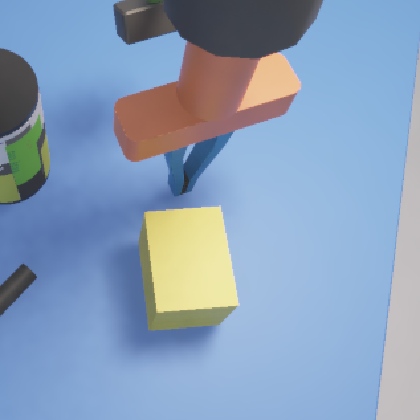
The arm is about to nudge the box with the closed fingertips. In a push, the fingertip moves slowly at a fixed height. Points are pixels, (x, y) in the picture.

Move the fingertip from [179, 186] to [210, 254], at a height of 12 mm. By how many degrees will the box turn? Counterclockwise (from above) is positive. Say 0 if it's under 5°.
-20
